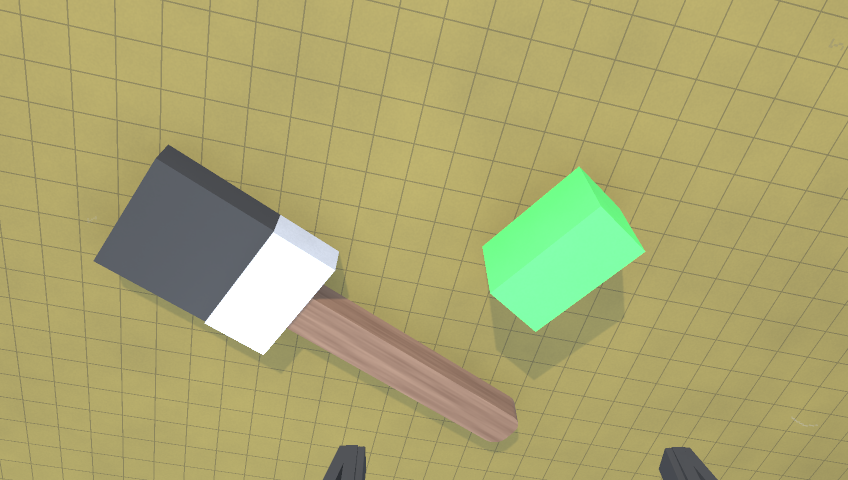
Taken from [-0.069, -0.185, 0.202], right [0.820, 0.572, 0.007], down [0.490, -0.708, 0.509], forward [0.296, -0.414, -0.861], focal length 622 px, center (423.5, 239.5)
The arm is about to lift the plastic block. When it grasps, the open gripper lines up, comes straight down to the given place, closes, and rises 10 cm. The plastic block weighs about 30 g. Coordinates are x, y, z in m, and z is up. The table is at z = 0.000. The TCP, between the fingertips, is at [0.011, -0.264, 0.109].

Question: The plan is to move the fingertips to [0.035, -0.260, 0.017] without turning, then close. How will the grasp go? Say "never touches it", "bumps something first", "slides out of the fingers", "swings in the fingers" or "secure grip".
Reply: secure grip

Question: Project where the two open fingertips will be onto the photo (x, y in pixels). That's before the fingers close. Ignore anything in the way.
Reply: [449, 267] and [631, 269]

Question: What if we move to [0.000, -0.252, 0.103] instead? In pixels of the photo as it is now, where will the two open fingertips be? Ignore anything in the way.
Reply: [352, 384] and [654, 386]

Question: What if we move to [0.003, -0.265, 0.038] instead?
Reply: [359, 266] and [565, 268]
